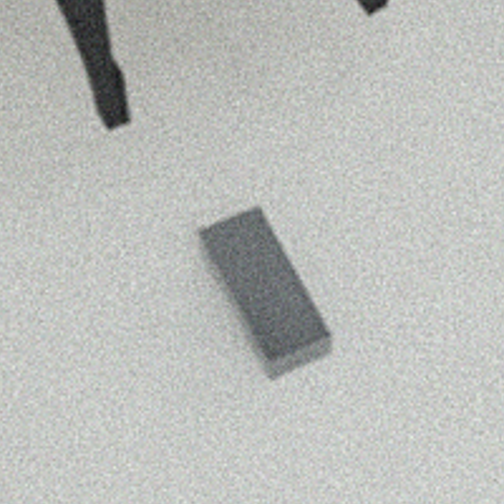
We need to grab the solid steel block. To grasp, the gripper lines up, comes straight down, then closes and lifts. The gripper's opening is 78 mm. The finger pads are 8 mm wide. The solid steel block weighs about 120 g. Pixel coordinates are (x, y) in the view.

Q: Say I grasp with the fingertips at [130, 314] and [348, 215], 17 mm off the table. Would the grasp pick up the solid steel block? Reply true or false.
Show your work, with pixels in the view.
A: Way in: clear.
Between the pads: nothing. They close 5 mm short of it.
Answer: false
